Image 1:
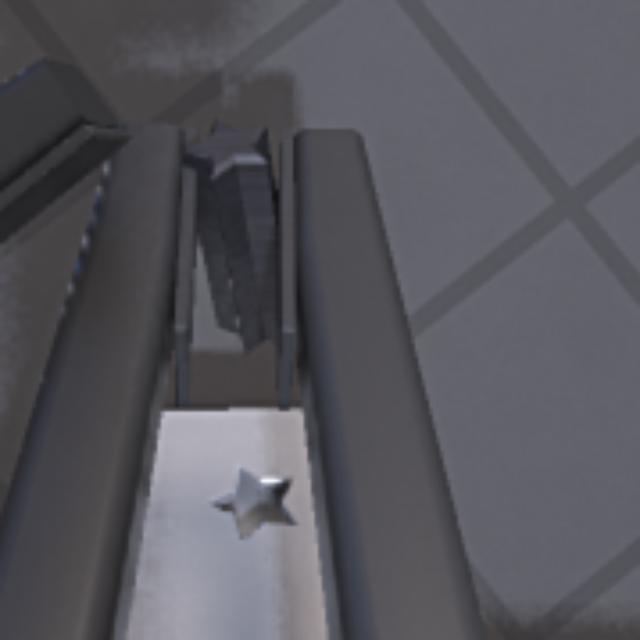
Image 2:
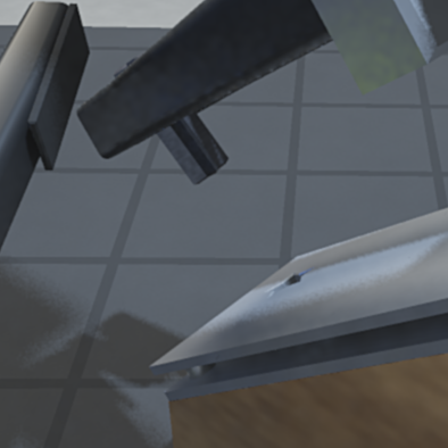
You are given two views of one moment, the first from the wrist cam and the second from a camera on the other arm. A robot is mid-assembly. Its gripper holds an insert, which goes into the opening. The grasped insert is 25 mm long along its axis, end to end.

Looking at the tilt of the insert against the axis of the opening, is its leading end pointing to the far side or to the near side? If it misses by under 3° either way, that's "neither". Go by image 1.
neither
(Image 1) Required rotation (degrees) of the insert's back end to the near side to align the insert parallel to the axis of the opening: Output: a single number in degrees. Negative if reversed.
-1
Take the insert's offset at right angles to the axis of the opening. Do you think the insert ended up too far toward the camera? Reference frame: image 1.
No
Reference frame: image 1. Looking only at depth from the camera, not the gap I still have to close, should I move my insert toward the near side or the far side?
Toward the near side.
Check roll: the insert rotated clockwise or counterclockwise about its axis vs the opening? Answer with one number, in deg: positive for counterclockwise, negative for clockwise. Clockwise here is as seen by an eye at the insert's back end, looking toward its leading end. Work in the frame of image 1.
-2
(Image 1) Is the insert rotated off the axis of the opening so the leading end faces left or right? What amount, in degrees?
8° right
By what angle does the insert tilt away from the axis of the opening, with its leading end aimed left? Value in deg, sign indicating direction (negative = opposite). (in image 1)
-8
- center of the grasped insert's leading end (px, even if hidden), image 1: x=259, y=327
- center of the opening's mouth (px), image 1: x=255, y=501
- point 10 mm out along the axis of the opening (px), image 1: x=258, y=445
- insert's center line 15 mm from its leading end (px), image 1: x=241, y=221
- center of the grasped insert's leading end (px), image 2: x=210, y=174
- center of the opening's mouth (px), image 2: x=288, y=282
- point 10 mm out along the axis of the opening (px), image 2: x=261, y=234
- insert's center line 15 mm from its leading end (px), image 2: x=162, y=107
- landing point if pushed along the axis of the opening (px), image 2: x=273, y=286
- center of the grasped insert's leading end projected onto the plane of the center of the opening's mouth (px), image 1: x=253, y=471
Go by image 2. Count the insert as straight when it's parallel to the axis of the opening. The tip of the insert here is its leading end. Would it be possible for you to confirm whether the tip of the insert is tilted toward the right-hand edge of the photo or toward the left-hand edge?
It is tilted toward the right-hand edge.
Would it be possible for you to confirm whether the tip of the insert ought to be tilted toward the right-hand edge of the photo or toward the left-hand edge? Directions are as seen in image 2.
It ought to be tilted toward the left-hand edge.
